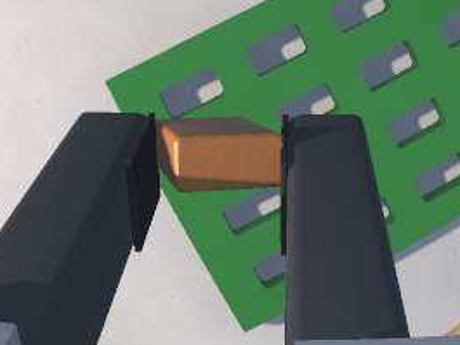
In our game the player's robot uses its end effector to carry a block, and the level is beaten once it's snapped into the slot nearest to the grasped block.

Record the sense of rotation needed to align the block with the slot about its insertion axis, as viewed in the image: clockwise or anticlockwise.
anticlockwise
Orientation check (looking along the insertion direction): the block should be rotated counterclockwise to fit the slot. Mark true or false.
True
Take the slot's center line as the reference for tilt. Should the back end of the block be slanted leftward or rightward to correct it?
It should be slanted leftward.
